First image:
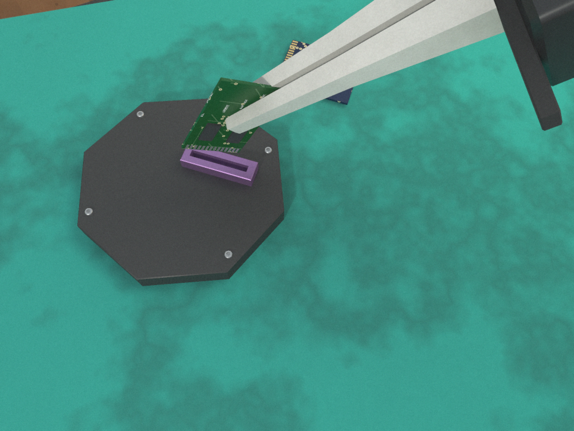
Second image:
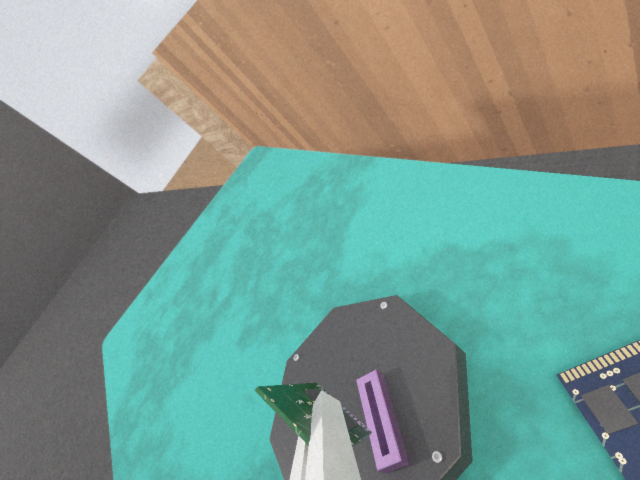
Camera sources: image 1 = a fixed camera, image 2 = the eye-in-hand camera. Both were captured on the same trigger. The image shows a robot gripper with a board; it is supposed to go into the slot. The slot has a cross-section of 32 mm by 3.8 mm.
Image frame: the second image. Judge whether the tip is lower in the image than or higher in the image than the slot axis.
lower
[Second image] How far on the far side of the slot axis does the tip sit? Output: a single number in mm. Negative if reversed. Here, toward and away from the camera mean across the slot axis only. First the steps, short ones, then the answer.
The second image: tip at [342, 407], slot at [376, 415]
The first image: tip at [210, 149], slot at [218, 160]
Let g be the gap along the axis, d the offset away from the second image's camera, and s the offset downward in the second image
s ≈ 2.9 mm
In the second image it looks 13.7 mm out along the axis: 0.57 g + 0.82 d - 0.01 s = 13.7
In the first image it looks 6.1 mm out along the axis: 0.52 g - 0.27 d - 0.81 s = 6.1
Solving: g = 18.3 mm, d = 4.0 mm
So: 4.0
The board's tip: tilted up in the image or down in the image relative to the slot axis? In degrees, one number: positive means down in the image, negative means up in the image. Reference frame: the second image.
-11
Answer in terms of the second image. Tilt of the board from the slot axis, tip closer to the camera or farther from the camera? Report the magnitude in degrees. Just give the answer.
farther, 25°
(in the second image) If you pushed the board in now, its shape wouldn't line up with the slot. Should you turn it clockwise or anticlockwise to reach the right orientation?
Turn it clockwise.
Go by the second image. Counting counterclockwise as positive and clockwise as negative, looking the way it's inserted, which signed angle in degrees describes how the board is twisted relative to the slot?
30°
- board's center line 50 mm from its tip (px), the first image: [253, 86]
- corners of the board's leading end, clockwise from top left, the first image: [181, 145], [238, 150], [238, 153], [181, 148]
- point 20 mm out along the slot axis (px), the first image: [214, 140]
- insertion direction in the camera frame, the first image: [-0.02, 0.41, 0.91]
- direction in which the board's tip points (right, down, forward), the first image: [-0.47, 0.41, 0.78]
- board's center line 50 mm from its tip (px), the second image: [291, 422]
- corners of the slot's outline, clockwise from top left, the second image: [364, 383], [370, 380], [389, 453], [382, 456]
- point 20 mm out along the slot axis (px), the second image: [349, 402]
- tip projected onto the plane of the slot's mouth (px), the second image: [366, 419]
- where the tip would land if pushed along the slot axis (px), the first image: [215, 168]
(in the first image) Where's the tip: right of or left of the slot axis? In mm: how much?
left, 2.8 mm
